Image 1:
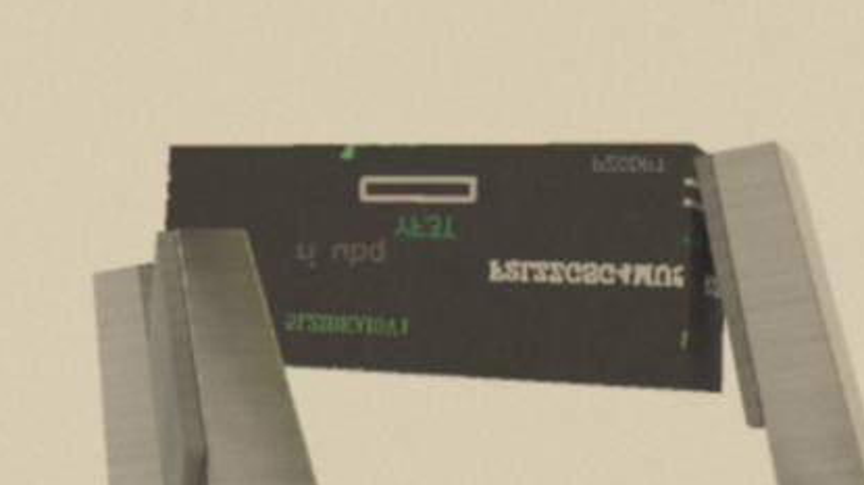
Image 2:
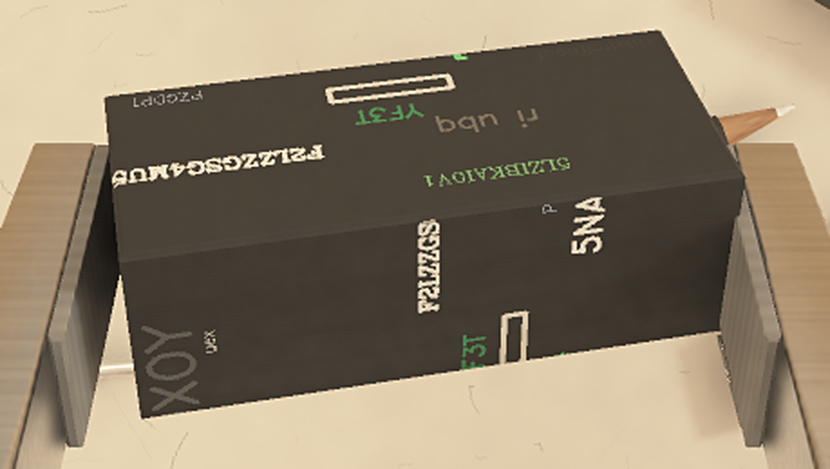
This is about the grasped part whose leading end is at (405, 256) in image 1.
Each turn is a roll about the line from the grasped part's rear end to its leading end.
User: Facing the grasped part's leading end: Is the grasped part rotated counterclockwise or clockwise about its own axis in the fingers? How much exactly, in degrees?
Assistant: clockwise, 12 degrees

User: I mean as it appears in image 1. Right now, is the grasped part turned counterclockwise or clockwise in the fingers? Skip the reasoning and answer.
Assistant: clockwise

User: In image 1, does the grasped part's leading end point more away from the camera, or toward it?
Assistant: toward
